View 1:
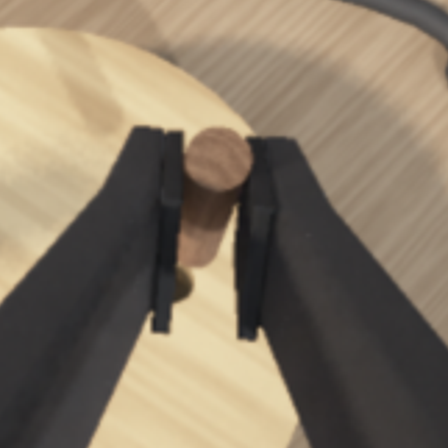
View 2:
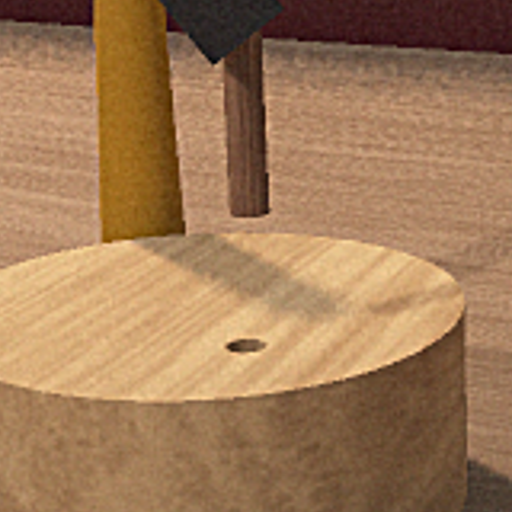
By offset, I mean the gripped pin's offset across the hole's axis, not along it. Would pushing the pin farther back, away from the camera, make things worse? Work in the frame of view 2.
No
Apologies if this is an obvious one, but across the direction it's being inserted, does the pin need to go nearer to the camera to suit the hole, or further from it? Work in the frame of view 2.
further
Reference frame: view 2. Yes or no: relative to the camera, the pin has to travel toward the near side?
No
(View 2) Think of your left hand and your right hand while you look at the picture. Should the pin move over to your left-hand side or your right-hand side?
It should move over to the left-hand side.
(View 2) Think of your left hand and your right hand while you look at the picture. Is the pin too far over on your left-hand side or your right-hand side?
It's too far over on the right-hand side.
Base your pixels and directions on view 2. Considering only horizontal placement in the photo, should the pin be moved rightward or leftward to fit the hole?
It should be moved leftward.
